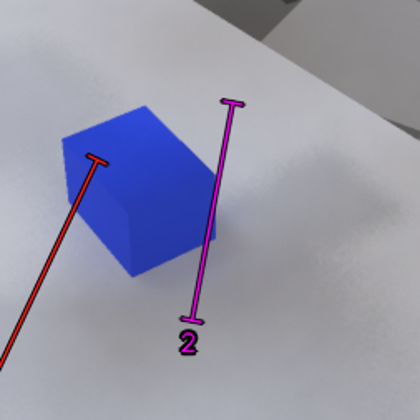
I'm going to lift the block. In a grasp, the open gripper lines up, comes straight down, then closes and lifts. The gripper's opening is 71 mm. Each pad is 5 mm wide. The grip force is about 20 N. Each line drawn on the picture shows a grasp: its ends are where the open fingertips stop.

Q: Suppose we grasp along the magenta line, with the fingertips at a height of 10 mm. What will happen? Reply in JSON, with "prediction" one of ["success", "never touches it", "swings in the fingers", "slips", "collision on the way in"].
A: {"prediction": "slips"}
